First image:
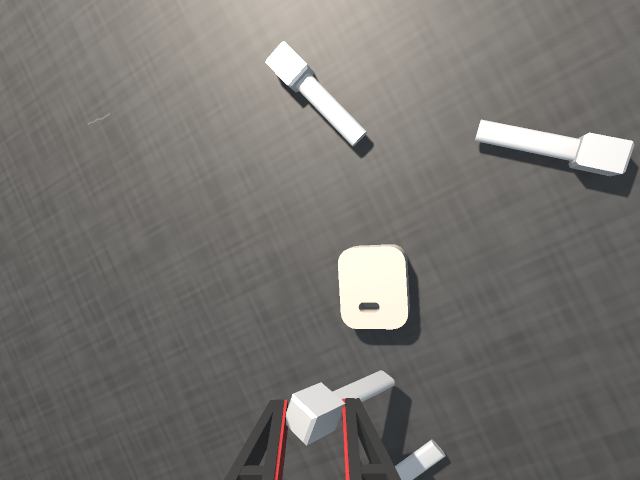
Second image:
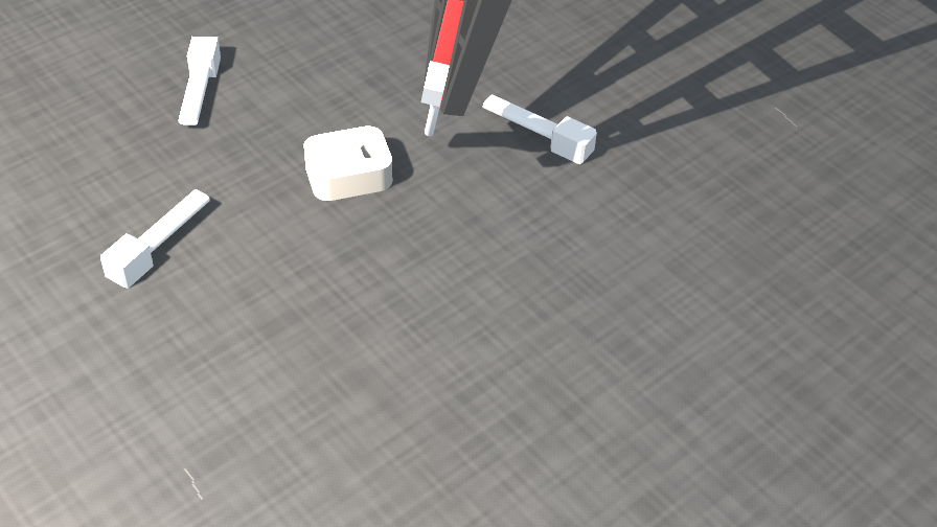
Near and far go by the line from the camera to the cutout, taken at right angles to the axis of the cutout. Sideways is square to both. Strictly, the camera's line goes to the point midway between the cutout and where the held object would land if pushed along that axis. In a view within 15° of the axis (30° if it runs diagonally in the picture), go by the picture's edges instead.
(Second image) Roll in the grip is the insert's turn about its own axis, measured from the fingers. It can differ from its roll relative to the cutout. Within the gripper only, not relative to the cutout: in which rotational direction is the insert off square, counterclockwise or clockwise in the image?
Clockwise
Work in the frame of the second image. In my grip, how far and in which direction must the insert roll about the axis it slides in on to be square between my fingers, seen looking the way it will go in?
26° counterclockwise
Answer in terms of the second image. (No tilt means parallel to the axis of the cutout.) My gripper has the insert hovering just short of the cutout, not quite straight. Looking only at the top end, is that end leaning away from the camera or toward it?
Toward the camera.
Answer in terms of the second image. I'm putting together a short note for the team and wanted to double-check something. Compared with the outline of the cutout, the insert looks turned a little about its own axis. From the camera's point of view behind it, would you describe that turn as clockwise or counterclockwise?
Clockwise
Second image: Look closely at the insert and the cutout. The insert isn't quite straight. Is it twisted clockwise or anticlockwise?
clockwise
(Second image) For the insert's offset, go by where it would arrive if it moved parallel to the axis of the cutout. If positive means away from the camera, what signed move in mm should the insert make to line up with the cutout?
-11.6 mm
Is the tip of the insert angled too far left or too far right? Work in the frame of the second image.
Too far left
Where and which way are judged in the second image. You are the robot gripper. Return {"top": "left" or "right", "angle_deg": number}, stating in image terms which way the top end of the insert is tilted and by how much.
{"top": "right", "angle_deg": 4}
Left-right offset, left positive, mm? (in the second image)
-24.5 mm
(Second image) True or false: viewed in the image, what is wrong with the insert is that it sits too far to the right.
True
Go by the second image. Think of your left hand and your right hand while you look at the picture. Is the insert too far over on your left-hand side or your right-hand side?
It's too far over on the right-hand side.
